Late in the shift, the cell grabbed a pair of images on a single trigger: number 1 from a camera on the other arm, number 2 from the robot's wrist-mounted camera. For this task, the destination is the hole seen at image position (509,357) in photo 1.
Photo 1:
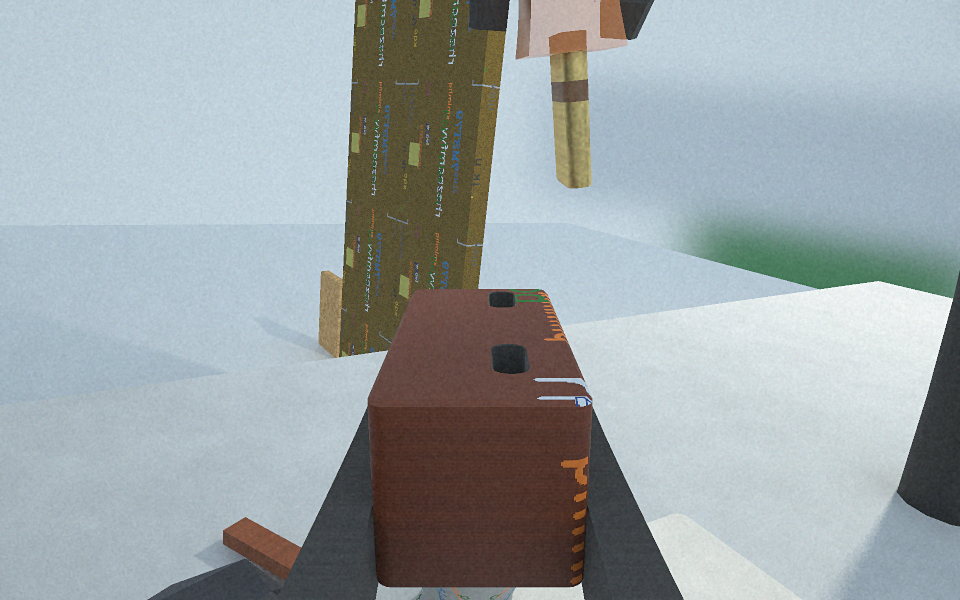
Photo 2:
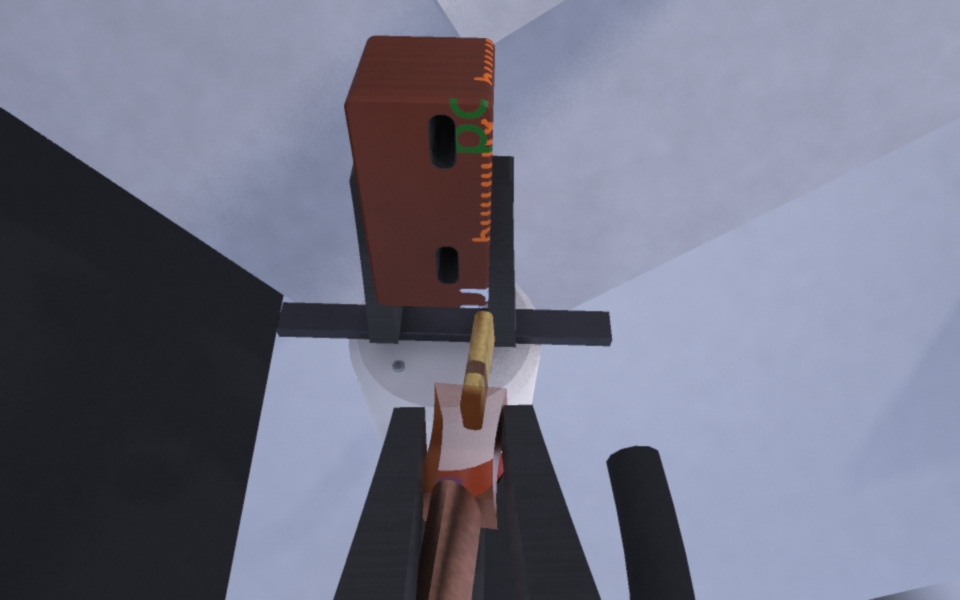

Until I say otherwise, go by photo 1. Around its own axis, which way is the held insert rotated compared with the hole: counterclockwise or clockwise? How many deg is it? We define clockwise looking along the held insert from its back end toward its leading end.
counterclockwise, 3.8°
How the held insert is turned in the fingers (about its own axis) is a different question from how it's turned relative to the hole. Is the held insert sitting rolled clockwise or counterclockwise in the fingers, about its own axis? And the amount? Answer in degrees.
counterclockwise, 4.5°
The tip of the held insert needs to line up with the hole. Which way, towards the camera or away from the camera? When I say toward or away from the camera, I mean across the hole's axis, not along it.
towards
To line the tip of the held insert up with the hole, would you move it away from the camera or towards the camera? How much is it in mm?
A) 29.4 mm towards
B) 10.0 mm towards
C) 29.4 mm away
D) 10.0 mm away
B
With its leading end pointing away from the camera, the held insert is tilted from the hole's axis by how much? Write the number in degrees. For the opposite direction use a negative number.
5.6
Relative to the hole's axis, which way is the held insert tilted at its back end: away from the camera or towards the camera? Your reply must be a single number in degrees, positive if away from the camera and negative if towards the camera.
-5.6
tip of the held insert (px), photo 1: (573, 182)
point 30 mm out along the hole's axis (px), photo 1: (511, 187)
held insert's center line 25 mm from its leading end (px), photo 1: (566, 31)
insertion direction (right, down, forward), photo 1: [0.00, 0.97, 0.26]
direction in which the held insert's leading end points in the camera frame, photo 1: [0.10, 0.94, 0.34]
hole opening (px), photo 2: (447, 265)
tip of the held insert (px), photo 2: (485, 326)
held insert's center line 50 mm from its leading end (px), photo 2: (453, 534)
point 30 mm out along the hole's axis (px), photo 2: (439, 347)
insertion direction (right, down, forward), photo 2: [0.03, -0.73, 0.68]
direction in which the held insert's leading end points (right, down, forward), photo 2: [0.13, -0.78, 0.61]
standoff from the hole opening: 30.1 mm
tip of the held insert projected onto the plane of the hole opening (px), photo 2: (487, 243)
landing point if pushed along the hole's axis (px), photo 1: (567, 341)
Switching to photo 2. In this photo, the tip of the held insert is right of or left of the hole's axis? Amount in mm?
right, 11.0 mm
